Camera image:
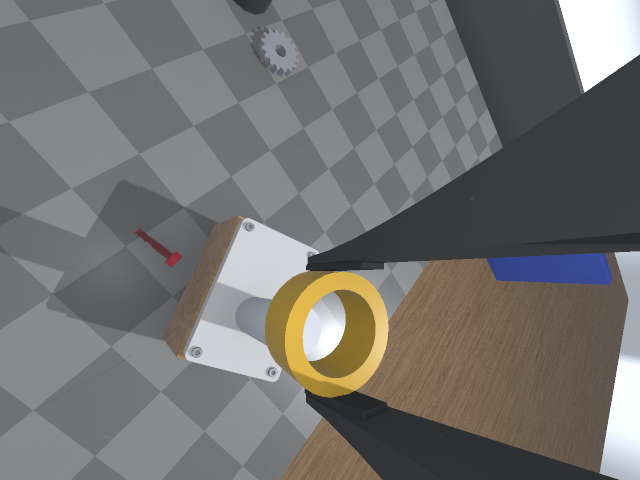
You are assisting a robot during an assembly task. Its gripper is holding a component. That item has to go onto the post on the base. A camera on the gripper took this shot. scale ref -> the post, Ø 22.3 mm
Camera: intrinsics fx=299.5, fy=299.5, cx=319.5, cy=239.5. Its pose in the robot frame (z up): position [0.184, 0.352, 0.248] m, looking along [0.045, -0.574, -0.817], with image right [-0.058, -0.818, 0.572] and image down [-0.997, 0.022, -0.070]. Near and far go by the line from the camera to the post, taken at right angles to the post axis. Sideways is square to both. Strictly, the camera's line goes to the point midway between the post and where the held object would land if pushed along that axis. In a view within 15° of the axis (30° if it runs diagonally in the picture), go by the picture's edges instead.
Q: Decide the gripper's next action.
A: Tilt the component's back end 3° up in the image, pivoting on its leading end. Move the component 0.48 cm down in the image and 0.35 cm away from the camera. Then push it straight on.
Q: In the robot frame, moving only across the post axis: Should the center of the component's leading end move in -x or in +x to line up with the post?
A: -x
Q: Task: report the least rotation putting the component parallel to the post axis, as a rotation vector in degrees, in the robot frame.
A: [0, 3, 0]
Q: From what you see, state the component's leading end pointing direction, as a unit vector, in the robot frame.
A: [0.01, -0.11, -0.99]
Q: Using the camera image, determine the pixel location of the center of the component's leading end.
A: (314, 322)
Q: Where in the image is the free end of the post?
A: (297, 330)
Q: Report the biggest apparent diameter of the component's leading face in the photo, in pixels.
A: 108 px
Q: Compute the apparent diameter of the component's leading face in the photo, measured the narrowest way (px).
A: 91 px
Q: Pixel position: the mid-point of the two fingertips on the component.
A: (316, 325)
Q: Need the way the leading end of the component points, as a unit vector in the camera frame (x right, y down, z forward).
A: [-0.48, 0.06, 0.87]
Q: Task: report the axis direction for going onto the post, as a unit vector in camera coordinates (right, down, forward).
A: [-0.48, 0.12, 0.87]
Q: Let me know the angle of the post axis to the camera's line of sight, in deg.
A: 26°
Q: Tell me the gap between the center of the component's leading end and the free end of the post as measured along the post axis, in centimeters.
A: 1.90 cm
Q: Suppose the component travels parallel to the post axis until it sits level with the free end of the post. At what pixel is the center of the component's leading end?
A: (294, 317)
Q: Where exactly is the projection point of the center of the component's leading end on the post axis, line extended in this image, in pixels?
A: (319, 338)
